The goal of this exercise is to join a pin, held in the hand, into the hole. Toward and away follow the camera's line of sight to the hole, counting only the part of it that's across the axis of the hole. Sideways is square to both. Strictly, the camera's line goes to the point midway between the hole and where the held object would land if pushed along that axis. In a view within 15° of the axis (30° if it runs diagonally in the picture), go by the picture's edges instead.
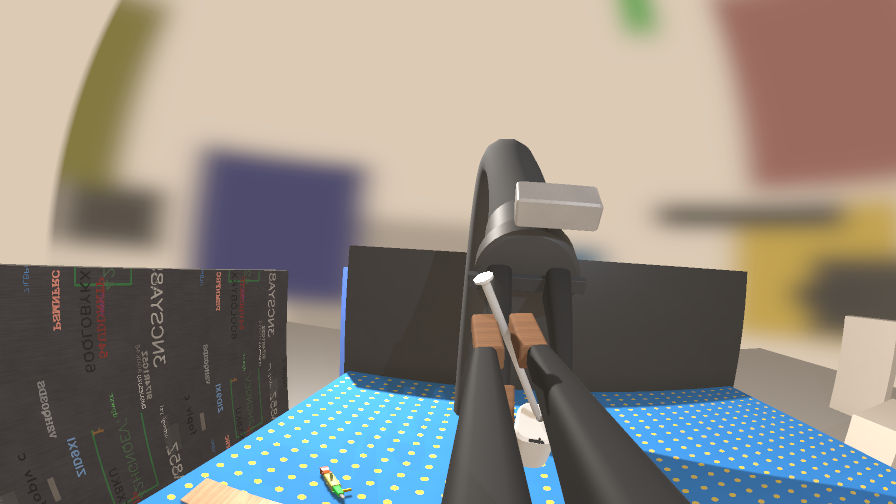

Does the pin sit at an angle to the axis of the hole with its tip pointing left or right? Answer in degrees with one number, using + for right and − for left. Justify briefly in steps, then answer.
Tip at (539, 419)
50 mm back along its center line: (505, 333)
If it were straight, that would be at (561, 340)
The difference has a component of 56.7 px left
At about 2.86 px/mm, that's 56.7 / 2.86 = 19.8 mm
Its tail end leans asin(19.8 / 50) = 23° that way, so its tip points right
Final answer: 23
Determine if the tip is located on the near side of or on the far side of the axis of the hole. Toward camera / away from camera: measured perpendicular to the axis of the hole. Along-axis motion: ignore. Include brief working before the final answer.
Tip at (539, 419), hole at (540, 418)
Gap along the axis ≈ 0.2 mm
Pushed straight in, it lands at (539, 419)
Its miss has a component of 1.7 px to the near side
Scale that way ≈ 1.88 px/mm
Offset = 1.7 / 1.88 = 0.9 mm
Final answer: near side
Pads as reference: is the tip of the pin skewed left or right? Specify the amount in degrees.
21° right
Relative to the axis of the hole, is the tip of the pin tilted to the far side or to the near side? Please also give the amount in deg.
2° to the near side
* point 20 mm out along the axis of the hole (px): (548, 392)
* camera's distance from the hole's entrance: 16.1 cm
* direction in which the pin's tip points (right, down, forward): [0.37, 0.87, 0.33]
